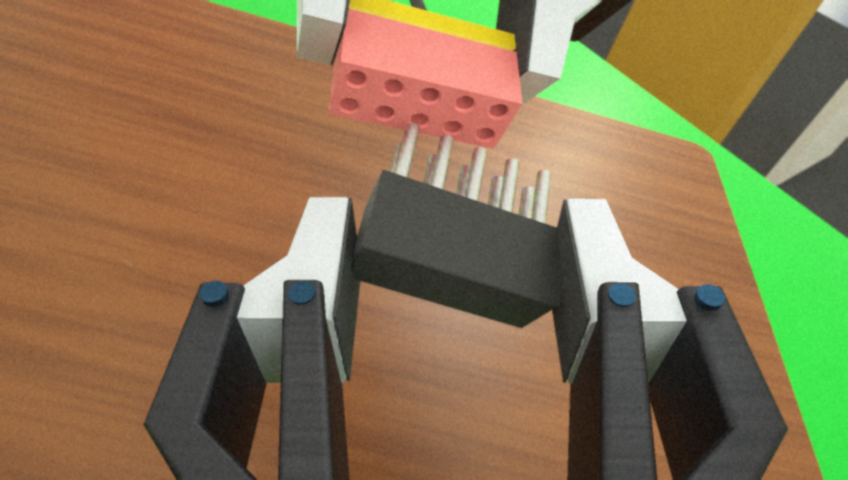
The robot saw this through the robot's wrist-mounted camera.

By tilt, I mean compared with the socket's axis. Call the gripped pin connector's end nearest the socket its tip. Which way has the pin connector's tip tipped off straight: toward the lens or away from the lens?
Toward the lens, by 3°.
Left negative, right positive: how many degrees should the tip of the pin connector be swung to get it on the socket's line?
-11°
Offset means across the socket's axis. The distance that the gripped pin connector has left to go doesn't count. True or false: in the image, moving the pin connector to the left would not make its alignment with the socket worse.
True
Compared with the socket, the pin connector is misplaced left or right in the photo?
Right
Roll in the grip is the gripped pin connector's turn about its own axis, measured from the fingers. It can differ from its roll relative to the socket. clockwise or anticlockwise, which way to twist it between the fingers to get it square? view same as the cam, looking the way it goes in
anticlockwise
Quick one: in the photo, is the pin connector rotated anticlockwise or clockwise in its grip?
It's rotated clockwise in its grip.
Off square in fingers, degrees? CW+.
+18°
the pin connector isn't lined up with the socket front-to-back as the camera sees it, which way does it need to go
forward, toward the camera
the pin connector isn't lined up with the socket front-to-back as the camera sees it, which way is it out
back, away from the camera
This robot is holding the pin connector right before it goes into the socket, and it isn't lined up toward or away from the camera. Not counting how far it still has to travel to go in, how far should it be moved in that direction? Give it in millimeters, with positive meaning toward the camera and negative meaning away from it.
+11.3 mm
